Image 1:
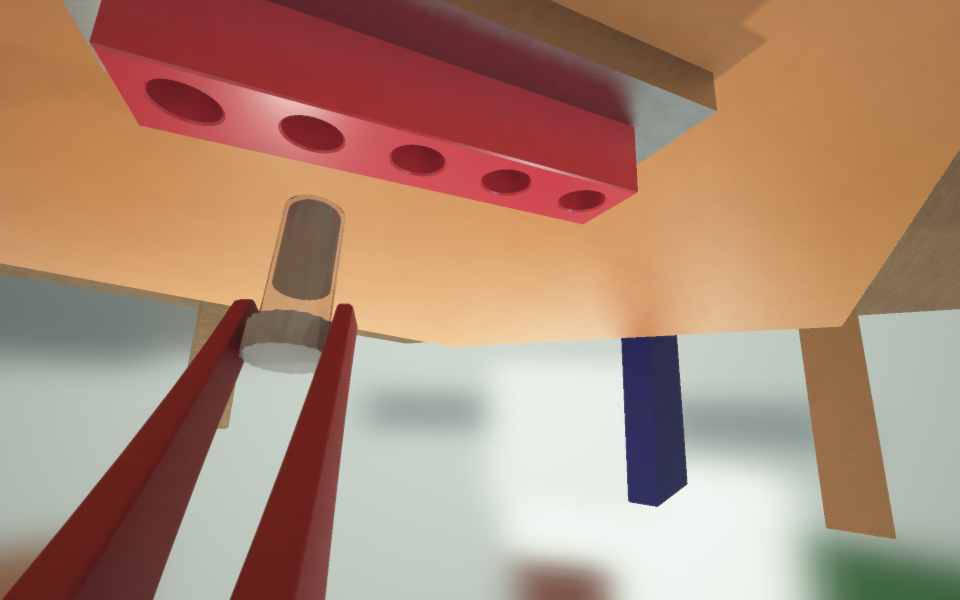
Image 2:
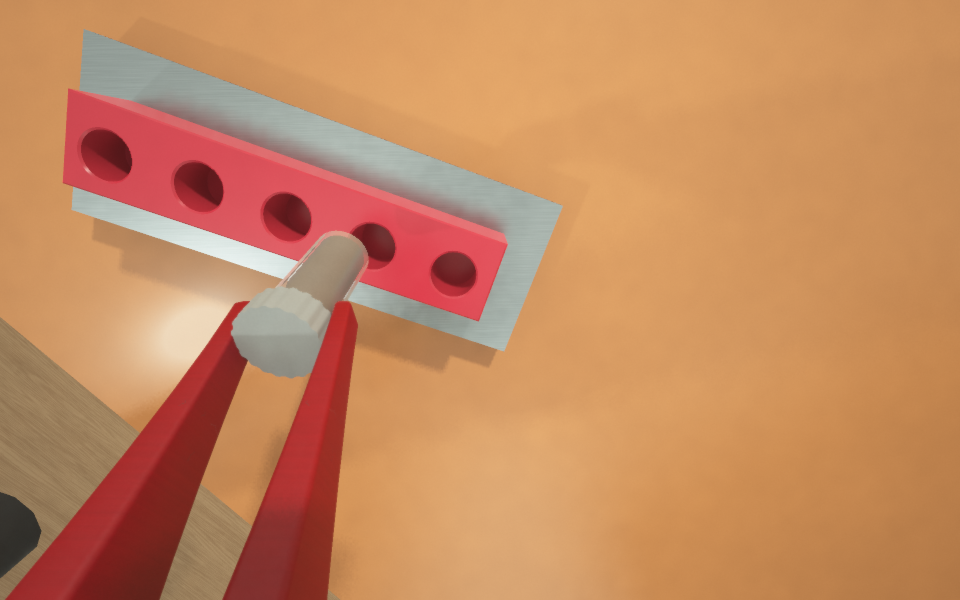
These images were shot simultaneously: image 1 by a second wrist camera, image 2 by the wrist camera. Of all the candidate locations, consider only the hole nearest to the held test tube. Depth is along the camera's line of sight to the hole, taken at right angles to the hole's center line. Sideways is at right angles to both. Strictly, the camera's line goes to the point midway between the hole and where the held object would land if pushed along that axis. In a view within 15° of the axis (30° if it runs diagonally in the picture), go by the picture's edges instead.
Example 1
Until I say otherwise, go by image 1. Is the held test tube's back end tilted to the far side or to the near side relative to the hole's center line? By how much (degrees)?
near side, 16 degrees
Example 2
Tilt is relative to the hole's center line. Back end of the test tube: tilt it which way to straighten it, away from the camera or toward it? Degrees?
Away from the camera, 16°
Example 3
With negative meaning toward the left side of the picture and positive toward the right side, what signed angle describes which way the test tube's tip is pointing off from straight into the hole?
+3°
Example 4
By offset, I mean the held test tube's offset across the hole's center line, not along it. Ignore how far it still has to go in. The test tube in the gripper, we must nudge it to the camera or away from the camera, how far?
To the camera, 0.9 mm.
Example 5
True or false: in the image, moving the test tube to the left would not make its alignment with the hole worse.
True
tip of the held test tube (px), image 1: (315, 212)
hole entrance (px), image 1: (312, 135)
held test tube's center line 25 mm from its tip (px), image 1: (304, 270)
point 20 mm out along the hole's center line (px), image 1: (306, 184)
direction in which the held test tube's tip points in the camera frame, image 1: [-0.04, -0.88, 0.48]
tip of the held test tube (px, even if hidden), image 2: (342, 254)
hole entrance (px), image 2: (371, 247)
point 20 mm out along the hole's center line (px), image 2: (359, 255)
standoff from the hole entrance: 2.97 cm
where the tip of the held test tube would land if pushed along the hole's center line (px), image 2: (362, 241)
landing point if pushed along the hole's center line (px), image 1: (325, 140)
